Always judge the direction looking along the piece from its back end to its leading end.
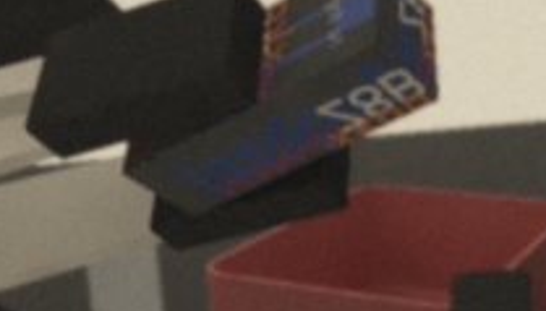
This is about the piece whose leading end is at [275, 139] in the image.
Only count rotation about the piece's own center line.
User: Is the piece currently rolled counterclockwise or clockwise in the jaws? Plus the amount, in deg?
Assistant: 13° clockwise
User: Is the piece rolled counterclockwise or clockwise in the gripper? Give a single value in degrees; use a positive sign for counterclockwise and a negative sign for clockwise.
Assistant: -13
